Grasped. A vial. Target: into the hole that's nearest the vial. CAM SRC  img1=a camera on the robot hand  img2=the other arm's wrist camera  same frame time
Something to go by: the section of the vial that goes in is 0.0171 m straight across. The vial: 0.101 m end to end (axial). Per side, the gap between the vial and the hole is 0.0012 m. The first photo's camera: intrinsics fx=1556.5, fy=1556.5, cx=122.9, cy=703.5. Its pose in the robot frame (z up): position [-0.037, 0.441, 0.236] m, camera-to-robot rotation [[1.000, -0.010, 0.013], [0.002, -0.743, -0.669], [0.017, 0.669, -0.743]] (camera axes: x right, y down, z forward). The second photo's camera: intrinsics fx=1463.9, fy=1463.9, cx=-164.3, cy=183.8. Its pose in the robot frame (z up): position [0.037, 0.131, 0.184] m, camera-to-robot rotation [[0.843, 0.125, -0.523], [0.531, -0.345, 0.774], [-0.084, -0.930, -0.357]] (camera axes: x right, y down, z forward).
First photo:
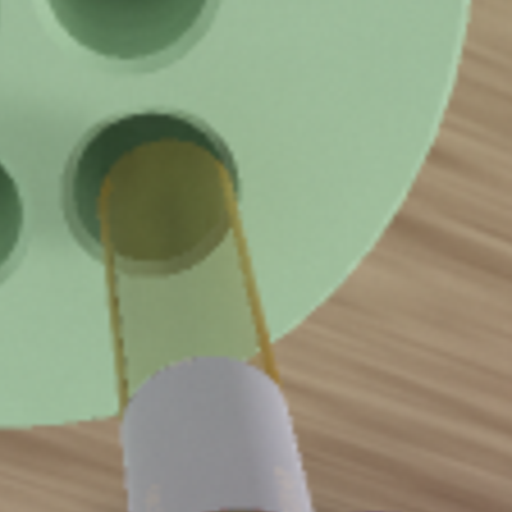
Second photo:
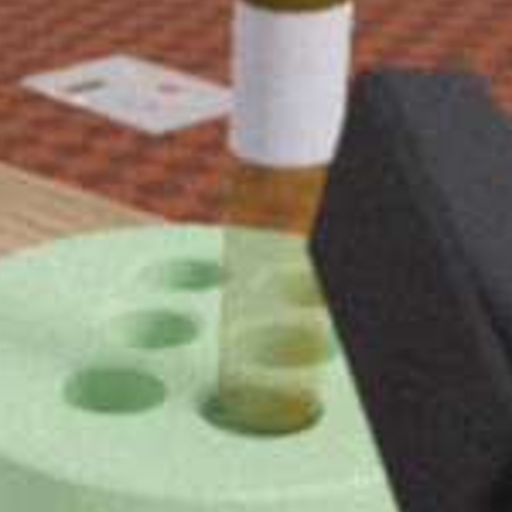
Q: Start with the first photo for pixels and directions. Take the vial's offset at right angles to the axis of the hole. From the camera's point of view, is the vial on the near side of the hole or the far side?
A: The far side.
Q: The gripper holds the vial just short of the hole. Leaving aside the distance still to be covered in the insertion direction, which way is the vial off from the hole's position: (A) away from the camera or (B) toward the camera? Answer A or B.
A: A
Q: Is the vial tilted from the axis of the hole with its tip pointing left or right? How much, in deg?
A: 2° left
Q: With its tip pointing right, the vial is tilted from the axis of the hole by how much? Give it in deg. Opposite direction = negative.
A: -2
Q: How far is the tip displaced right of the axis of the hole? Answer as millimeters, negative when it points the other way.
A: +1.9
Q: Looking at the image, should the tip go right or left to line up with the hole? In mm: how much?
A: 1.9 mm left
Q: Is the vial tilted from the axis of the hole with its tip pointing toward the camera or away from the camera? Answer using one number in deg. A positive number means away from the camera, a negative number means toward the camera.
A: -2
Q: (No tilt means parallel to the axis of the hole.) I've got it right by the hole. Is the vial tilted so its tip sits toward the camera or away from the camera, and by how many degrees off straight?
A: Tip toward the camera, 2°
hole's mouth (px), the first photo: [150, 194]
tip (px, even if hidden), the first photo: [166, 202]
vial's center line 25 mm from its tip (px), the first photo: [183, 304]
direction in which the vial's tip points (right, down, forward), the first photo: [-0.06, -0.70, 0.72]
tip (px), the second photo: [267, 406]
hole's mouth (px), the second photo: [257, 405]
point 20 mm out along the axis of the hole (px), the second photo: [259, 303]
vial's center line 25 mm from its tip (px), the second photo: [275, 281]
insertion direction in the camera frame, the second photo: [0.08, 0.93, 0.36]
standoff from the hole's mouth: 0.6 mm
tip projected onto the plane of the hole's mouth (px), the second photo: [267, 409]
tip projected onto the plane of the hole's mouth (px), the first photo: [165, 200]
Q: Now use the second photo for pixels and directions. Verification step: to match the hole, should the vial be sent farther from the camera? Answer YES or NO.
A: YES
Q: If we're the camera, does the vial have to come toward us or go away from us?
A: away from us
